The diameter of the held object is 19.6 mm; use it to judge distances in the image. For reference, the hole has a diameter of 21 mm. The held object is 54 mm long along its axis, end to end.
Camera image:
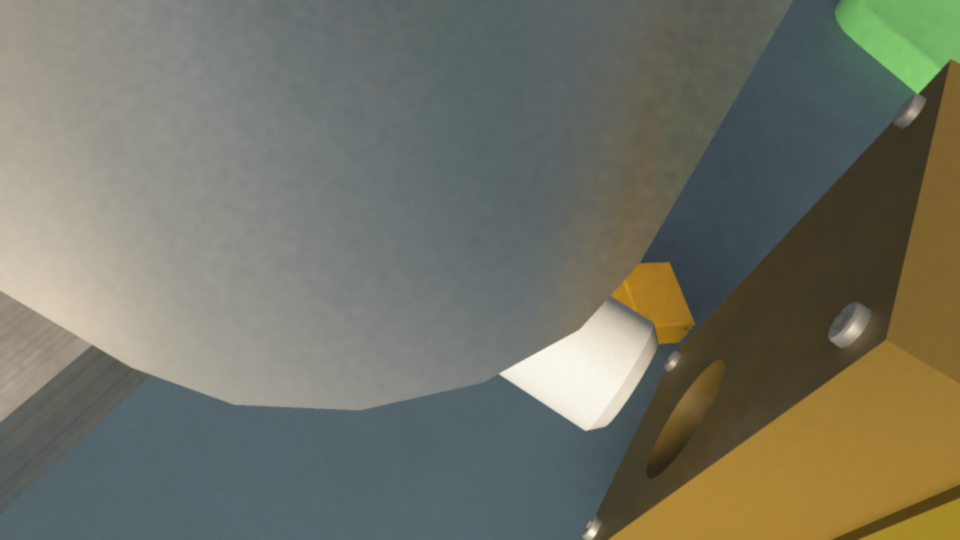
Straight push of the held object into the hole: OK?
Yes. It's lined up and straight, so push it straight in.
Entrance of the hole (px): (684, 418)
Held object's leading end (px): (630, 383)
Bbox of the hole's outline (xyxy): [646, 359, 724, 478]
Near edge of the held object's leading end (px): (635, 386)
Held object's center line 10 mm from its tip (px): (574, 347)
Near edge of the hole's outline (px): (698, 427)
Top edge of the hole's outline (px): (721, 359)
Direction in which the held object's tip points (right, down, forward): [0.84, 0.53, -0.15]
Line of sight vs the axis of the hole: 79°
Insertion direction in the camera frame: [0.84, 0.53, -0.14]
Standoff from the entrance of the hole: 9.5 mm
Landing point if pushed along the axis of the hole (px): (684, 417)
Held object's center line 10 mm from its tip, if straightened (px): (574, 347)
